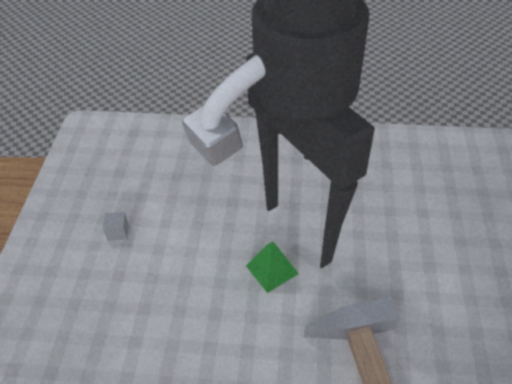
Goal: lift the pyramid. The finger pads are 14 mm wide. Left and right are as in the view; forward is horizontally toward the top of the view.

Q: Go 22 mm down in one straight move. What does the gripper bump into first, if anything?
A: Nothing
